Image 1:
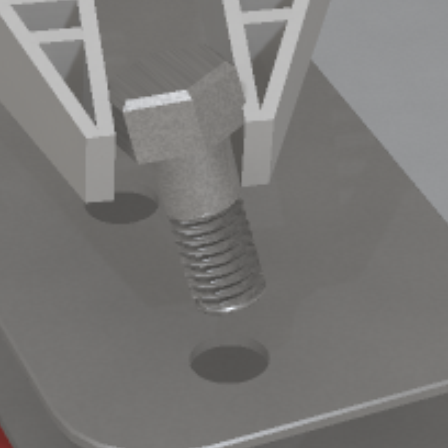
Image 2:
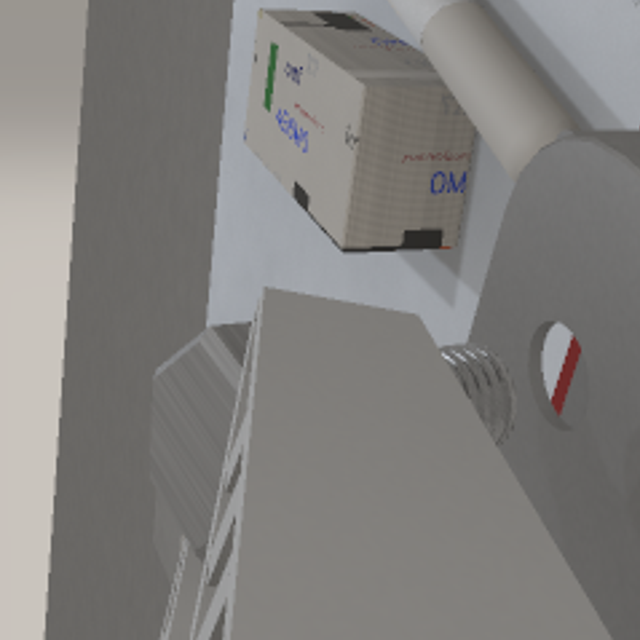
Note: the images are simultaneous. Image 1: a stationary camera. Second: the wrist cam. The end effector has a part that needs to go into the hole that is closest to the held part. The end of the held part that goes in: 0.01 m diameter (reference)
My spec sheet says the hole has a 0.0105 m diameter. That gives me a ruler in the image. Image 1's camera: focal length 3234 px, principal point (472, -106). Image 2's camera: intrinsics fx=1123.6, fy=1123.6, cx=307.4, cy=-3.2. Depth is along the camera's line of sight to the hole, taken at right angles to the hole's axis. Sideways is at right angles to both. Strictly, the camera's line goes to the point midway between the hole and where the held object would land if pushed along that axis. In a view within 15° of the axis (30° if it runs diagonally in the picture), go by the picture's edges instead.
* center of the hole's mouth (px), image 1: (229, 359)
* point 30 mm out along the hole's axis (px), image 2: (276, 404)
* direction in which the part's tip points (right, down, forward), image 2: [0.78, 0.10, 0.62]
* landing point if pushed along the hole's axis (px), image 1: (231, 353)
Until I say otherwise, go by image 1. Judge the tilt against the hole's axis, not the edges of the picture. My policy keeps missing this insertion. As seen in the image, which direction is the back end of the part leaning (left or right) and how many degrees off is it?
Left, 14 degrees
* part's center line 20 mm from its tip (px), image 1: (191, 160)
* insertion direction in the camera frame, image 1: [-0.03, 0.88, 0.48]
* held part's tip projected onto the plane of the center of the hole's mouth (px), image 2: (560, 386)
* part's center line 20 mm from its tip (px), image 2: (320, 423)
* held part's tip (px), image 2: (480, 395)
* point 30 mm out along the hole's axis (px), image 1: (227, 167)
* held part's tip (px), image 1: (230, 296)
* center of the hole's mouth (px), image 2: (557, 375)
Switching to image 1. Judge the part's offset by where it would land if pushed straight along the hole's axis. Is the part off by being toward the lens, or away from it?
Away from the lens, 1.1 mm.
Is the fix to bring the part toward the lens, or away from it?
Toward the lens, 1.1 mm.
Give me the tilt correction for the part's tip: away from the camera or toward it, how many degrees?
Away from the camera, 9°
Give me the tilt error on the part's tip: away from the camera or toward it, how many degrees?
Toward the camera, 9°
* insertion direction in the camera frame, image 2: [0.93, 0.04, 0.38]
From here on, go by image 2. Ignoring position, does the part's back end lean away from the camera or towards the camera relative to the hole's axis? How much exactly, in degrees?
17° towards
